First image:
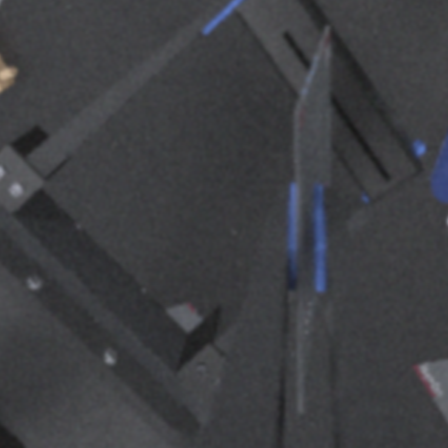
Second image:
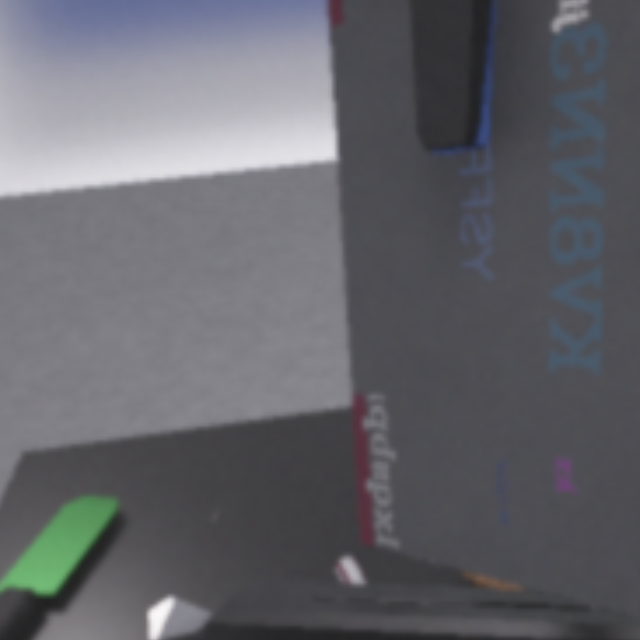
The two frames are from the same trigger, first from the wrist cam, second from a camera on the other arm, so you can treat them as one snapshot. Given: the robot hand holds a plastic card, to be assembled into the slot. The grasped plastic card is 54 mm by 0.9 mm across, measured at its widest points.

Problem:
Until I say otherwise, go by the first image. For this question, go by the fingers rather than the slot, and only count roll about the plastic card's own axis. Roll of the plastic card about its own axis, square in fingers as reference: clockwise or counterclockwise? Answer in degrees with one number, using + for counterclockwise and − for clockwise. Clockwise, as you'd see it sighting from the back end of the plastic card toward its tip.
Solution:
0

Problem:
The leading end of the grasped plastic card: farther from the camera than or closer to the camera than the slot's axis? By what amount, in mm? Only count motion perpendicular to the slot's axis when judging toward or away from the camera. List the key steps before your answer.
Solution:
The first image: tip at (328, 117), slot at (337, 107)
The second image: tip at (483, 576), slot at (488, 604)
Let g be the gap along the axis, d the offset away from the first image's camera, and s the offset to the right in the first image
s ≈ -2.8 mm
In the first image it looks 2.5 mm out along the axis: 0.26 g + 0.97 d + 0.03 s = 2.5
In the second image it looks 4.1 mm out along the axis: 0.95 g - 0.18 d + 0.24 s = 4.1
Solving: g = 5.3 mm, d = 1.3 mm
Answer: 1.3 mm farther

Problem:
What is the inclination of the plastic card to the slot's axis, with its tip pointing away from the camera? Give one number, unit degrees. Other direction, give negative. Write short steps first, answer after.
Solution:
Tip at (328, 117)
50 mm back along its center line: (315, 185)
If it were straight, that would be at (331, 179)
The difference has a component of 4.8 px farther from the camera
At about 4.38 px/mm, that's 4.8 / 4.38 = 1.1 mm
Its back end leans asin(1.1 / 50) = 1° that way, so its tip points closer to the camera
Answer: -1

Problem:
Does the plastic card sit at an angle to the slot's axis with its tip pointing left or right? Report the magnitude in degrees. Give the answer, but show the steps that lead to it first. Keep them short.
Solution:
Tip at (328, 117)
50 mm back along its center line: (315, 185)
If it were straight, that would be at (331, 179)
The difference has a component of 16.4 px left
At about 4.57 px/mm, that's 16.4 / 4.57 = 3.6 mm
Its back end leans asin(3.6 / 50) = 4° that way, so its tip points right
Answer: 4° right

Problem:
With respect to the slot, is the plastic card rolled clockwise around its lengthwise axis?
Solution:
yes

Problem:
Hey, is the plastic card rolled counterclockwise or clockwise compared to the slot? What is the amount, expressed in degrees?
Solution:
34° clockwise

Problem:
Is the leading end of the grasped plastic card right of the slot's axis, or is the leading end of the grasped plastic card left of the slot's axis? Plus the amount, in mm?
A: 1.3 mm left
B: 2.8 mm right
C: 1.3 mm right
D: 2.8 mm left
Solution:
D

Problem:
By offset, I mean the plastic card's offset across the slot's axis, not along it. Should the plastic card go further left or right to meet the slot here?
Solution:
right

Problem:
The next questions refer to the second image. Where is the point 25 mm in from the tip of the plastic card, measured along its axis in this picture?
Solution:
(480, 409)

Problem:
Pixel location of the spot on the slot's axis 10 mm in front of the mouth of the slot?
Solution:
(488, 540)

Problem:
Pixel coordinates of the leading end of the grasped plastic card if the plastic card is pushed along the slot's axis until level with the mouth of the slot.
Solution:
(483, 610)

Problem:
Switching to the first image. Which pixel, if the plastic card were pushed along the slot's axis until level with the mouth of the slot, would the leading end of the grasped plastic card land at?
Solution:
(328, 112)
